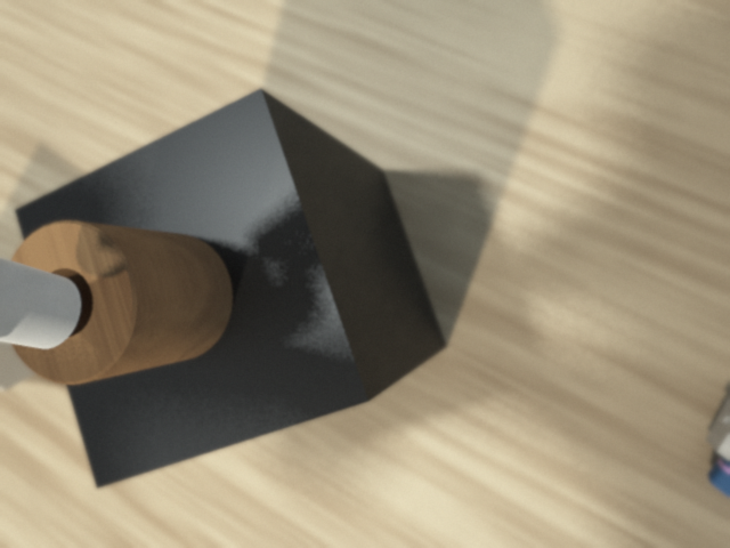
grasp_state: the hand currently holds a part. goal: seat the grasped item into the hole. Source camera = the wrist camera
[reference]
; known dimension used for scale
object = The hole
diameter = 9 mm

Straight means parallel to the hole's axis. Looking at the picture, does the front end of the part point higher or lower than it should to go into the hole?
lower
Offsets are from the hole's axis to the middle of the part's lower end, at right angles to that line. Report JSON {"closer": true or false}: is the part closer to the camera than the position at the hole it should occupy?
{"closer": true}
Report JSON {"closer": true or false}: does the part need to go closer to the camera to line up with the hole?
{"closer": false}
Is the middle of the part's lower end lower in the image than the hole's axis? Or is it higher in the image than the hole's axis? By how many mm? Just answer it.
1.1 mm lower
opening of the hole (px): (64, 302)
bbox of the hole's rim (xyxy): [36, 268, 93, 336]
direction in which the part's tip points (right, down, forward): [0.33, 0.24, 0.91]
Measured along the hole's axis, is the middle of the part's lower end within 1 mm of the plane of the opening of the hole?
no
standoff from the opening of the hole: 6.6 mm
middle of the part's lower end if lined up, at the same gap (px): (24, 304)
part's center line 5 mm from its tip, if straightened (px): (17, 314)
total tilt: 14°
